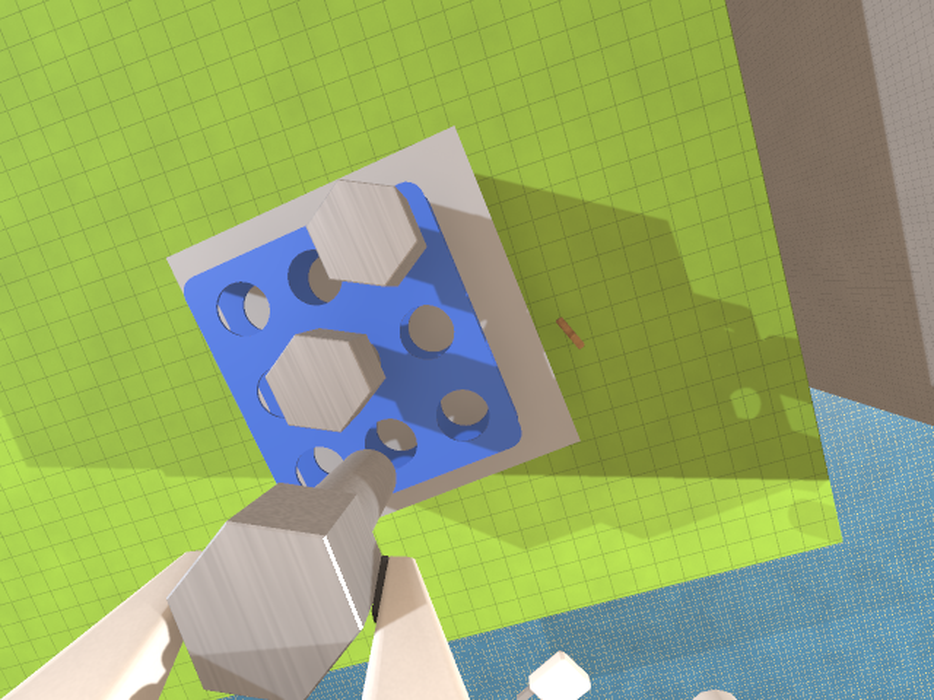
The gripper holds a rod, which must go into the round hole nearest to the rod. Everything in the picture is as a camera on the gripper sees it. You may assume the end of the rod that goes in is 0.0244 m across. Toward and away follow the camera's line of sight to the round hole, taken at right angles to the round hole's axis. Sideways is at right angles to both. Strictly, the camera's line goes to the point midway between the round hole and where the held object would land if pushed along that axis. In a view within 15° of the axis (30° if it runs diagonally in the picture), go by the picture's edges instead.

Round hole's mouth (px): (390, 444)
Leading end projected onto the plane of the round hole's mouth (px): (388, 444)
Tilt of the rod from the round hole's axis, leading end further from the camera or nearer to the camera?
Further
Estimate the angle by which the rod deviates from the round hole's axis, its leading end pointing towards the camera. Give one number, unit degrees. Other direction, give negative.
-7
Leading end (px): (367, 478)
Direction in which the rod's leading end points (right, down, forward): [0.01, -0.02, 1.00]
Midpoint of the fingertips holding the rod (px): (302, 558)
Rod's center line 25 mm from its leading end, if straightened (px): (349, 507)
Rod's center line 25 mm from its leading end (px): (351, 499)
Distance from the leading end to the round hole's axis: 0.0014 m
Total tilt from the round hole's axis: 7°
